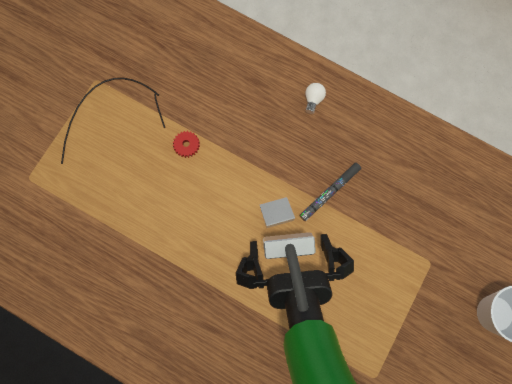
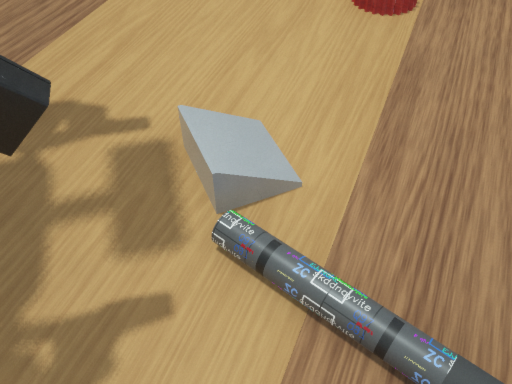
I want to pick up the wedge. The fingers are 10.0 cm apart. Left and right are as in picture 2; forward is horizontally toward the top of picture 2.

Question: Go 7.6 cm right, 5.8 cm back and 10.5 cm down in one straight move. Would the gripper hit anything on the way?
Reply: Yes.
